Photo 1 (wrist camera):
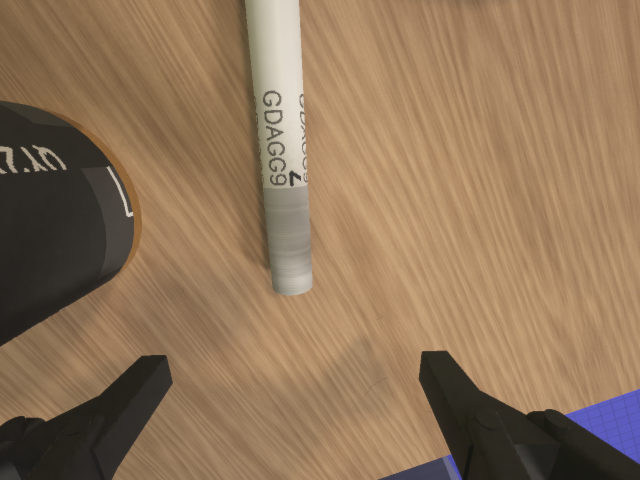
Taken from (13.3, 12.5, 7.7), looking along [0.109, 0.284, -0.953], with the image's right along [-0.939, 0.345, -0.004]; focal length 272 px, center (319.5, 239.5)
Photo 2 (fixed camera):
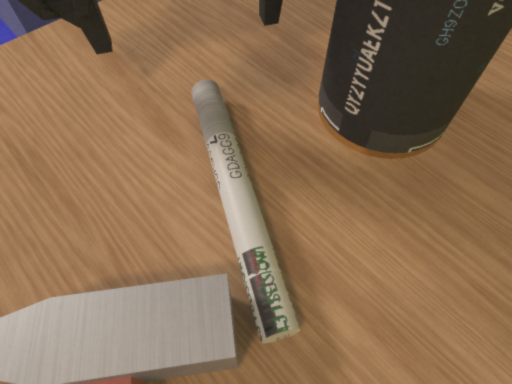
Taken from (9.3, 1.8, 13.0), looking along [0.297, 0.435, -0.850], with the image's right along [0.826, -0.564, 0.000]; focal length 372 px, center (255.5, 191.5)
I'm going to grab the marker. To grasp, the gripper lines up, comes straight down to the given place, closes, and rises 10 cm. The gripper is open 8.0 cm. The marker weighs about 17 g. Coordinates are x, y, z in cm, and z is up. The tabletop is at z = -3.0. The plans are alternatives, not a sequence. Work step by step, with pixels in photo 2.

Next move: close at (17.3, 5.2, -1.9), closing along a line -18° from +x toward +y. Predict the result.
Open fingertips: (274, 253) and (440, 208)
Their height above the table: 1.1 cm
Way in: a finger hits the marker at (253, 241).
Answer: A finger hits the marker on the way in.

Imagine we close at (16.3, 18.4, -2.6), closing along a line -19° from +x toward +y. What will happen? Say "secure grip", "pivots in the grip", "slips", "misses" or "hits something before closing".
Open fingertips: (130, 93) and (260, 68)
Their height above the table: 0.4 cm
Way in: clear.
Between the pads: nothing. They close 0.8 cm to the side of it.
Answer: misses
